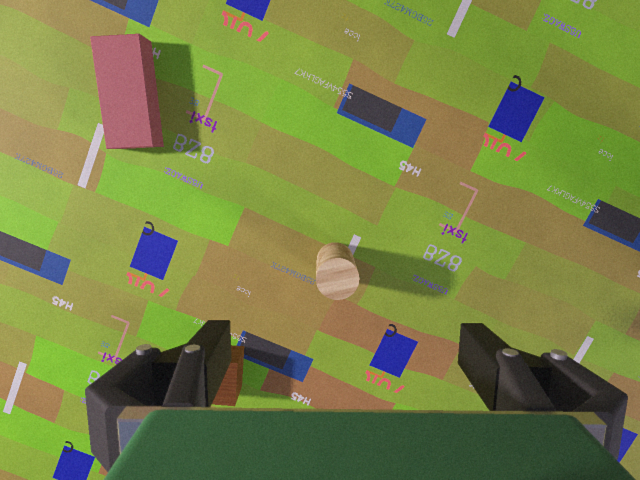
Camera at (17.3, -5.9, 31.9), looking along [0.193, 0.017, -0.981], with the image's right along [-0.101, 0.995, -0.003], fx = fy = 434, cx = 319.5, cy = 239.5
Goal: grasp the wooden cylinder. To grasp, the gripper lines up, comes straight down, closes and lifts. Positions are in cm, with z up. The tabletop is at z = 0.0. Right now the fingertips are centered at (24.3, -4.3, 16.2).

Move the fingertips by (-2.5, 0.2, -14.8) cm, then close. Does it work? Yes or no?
No

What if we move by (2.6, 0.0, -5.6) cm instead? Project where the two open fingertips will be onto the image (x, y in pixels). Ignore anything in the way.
(249, 341) and (417, 343)

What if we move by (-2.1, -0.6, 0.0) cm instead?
(217, 287) and (451, 290)
